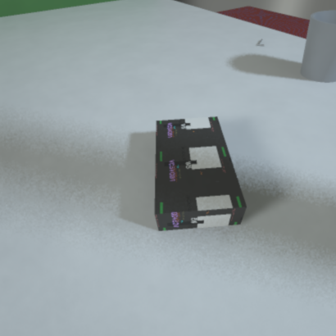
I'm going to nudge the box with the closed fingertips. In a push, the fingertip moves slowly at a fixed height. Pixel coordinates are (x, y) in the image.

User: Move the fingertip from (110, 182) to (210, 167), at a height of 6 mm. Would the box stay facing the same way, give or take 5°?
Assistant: Yes

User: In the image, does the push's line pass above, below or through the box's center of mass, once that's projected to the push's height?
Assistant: Through it
